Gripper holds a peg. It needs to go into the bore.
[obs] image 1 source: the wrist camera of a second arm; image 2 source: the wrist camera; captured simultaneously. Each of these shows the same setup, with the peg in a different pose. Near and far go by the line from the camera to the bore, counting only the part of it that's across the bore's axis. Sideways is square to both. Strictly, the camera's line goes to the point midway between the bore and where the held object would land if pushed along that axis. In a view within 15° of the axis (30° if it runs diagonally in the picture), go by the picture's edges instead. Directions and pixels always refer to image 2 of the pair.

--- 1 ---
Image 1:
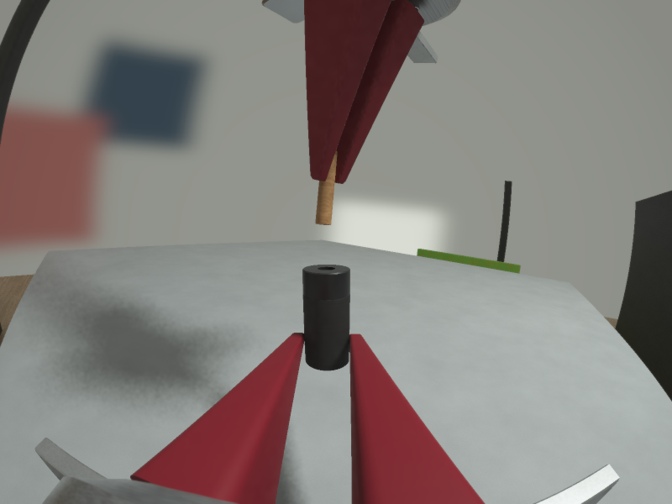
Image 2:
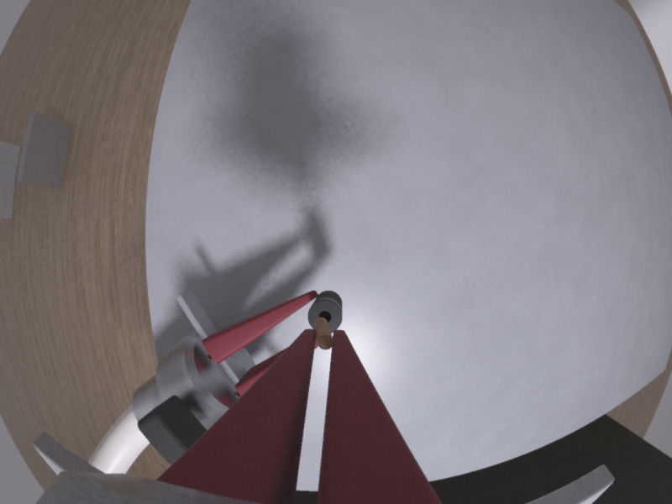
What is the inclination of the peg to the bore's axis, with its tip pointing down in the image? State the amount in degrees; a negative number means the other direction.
0
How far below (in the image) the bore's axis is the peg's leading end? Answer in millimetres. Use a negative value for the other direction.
-0.8
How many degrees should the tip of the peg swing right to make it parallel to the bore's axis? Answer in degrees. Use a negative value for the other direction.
8

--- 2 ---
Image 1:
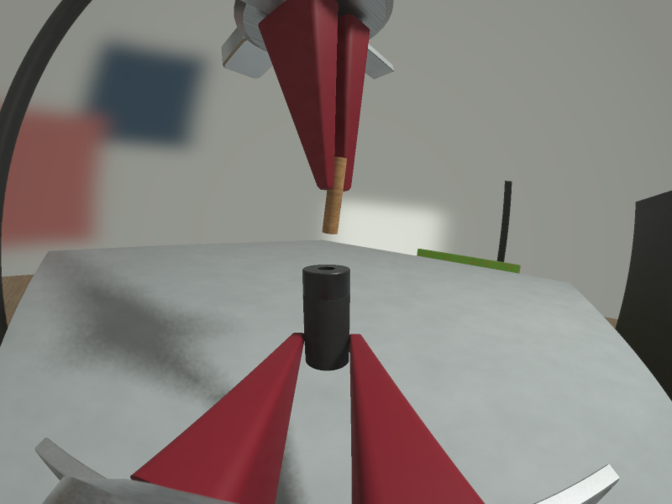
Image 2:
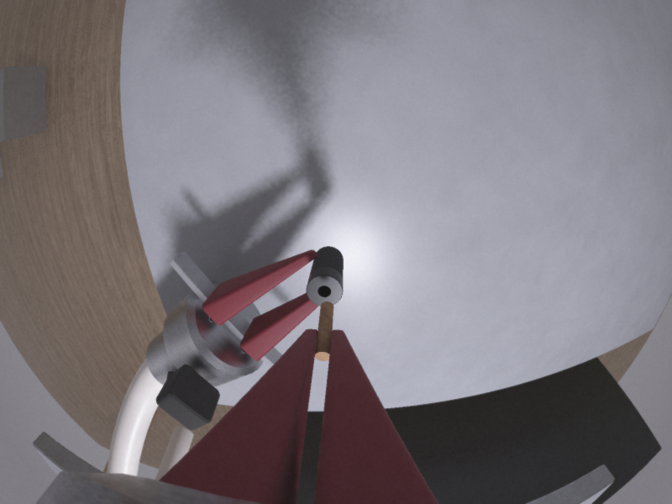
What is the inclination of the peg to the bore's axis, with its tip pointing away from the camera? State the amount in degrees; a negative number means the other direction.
-9
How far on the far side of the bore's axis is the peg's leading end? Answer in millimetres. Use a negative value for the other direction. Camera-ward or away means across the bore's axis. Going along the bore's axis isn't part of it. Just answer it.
-0.3

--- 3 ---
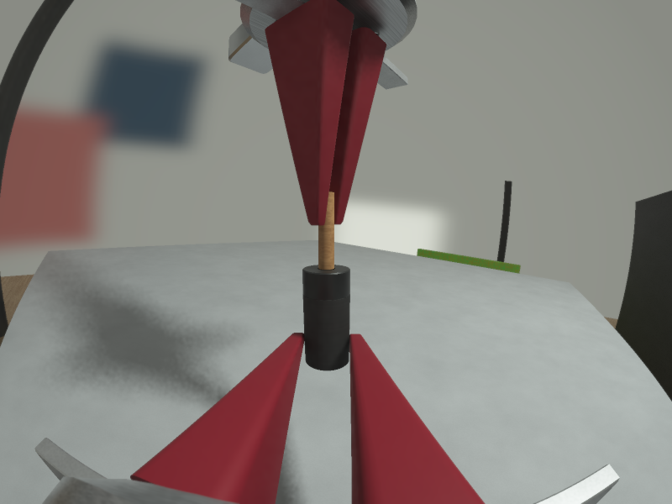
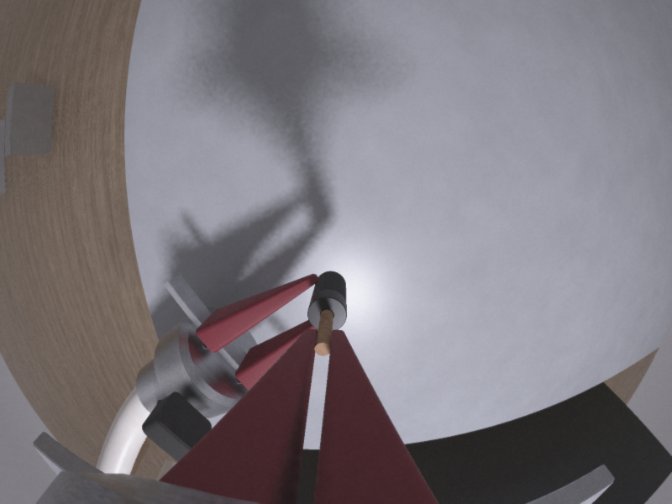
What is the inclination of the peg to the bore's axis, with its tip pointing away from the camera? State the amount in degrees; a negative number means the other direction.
0
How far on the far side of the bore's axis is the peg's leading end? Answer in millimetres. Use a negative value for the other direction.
0.0
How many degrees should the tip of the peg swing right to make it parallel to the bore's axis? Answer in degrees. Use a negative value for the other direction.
0

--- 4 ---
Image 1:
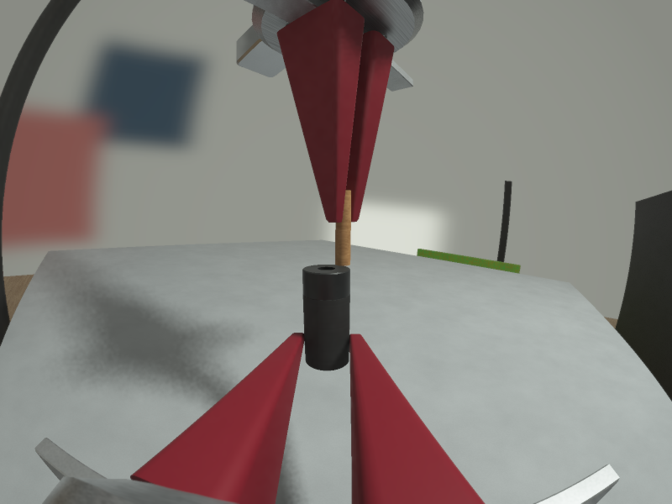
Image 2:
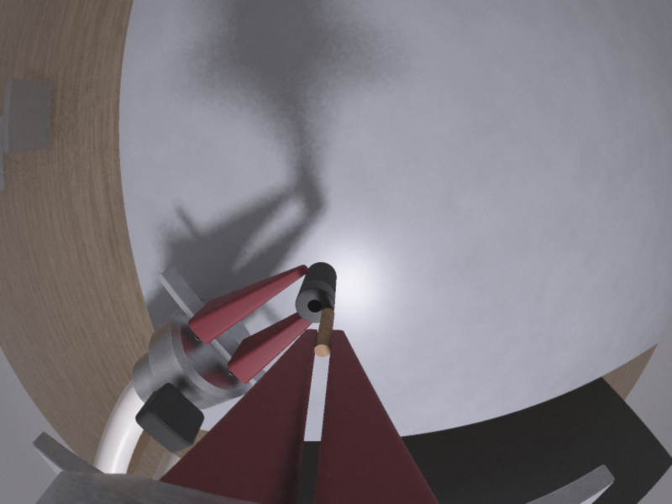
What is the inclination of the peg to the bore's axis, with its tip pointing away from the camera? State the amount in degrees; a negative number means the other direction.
-2
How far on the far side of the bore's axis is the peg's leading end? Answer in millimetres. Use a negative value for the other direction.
2.2
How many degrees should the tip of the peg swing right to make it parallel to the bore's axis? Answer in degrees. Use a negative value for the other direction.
-1

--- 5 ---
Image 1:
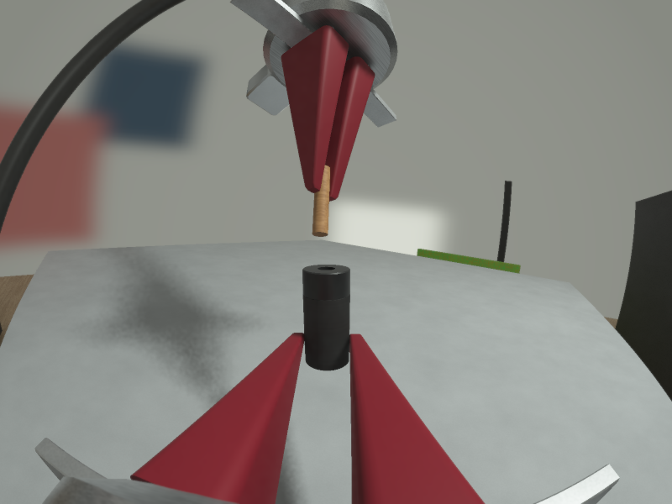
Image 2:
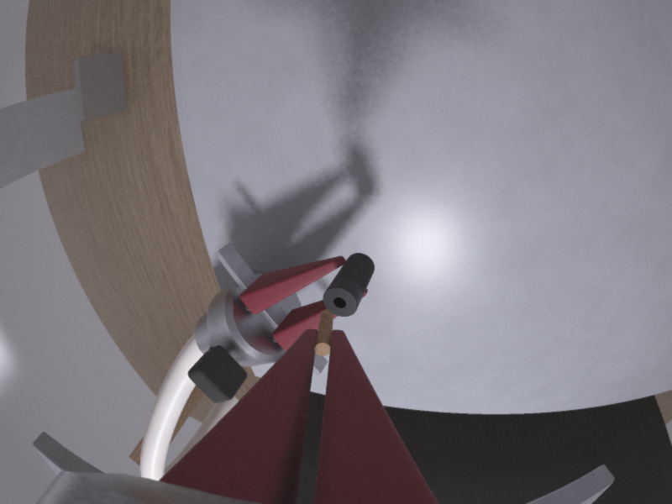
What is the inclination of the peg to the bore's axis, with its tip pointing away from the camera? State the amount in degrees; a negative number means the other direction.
19
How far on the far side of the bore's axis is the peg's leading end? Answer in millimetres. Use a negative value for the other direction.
-0.7
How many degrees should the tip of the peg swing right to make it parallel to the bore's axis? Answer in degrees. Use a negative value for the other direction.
11

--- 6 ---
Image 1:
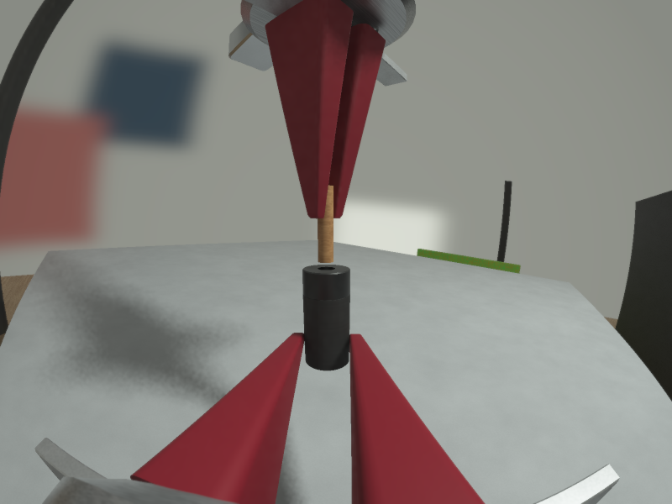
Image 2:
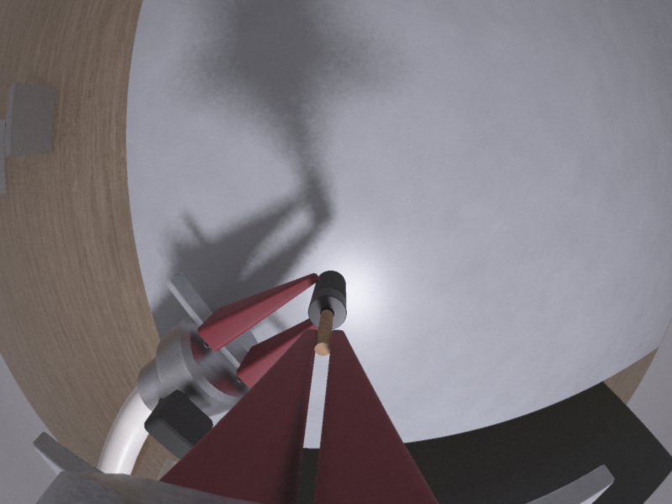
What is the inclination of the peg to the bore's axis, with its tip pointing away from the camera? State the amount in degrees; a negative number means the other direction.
0
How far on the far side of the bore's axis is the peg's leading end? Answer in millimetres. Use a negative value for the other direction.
-0.3
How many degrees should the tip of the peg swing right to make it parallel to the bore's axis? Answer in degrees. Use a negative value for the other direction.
0
